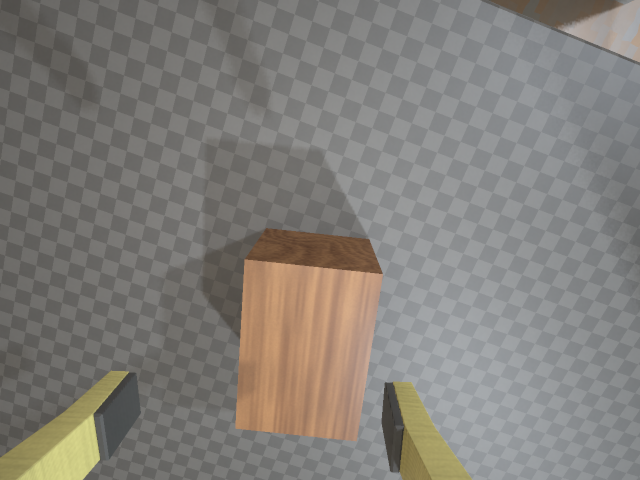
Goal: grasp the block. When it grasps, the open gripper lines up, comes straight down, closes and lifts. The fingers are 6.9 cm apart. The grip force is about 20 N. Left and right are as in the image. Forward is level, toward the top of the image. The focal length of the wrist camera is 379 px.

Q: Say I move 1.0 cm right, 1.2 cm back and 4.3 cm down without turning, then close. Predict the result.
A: The fingers miss it, and close on air.
